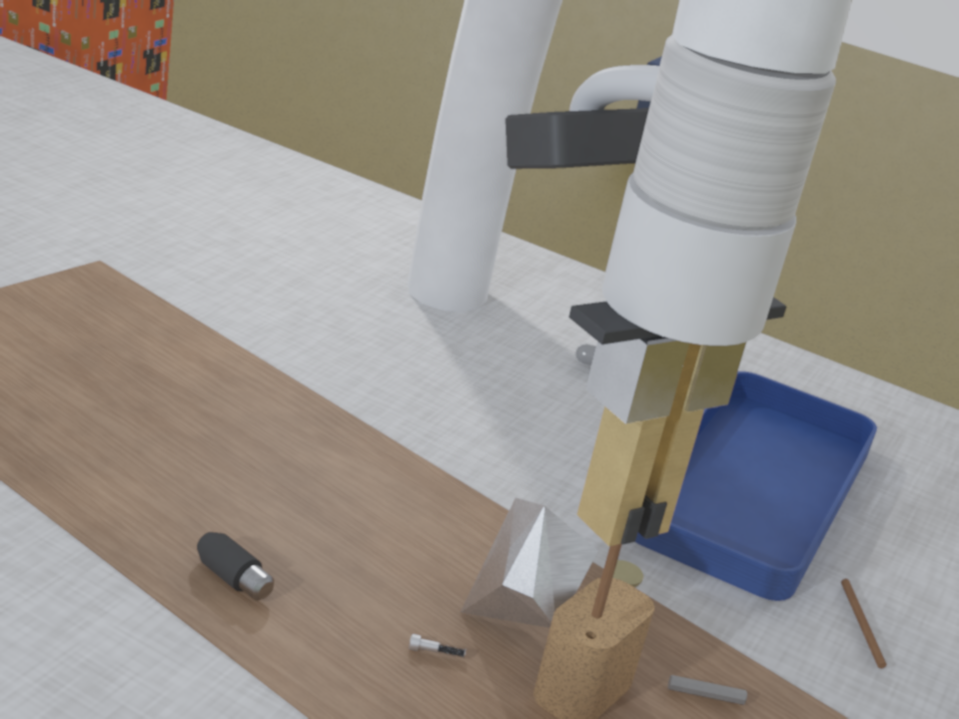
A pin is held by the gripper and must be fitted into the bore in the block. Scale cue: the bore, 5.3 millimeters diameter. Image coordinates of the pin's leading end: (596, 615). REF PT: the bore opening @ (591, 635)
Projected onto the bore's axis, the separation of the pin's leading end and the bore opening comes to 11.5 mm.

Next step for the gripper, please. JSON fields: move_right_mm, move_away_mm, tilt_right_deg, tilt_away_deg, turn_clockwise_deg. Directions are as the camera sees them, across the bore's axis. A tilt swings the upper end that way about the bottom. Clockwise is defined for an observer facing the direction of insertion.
{"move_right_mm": 0.0, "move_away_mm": 0.0, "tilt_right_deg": 0, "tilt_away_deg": 0, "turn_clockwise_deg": 0}
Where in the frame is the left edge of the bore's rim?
(585, 633)
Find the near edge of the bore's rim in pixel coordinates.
(590, 638)
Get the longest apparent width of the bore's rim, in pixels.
12 px
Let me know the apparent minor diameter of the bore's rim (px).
7 px
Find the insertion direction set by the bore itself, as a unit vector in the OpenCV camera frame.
[-0.18, 0.86, 0.47]
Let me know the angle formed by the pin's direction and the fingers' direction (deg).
0°
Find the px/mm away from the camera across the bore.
1.4
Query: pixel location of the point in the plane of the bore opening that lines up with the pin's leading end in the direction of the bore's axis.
(591, 635)
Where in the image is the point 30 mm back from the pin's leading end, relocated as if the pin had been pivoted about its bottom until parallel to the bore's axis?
(611, 563)
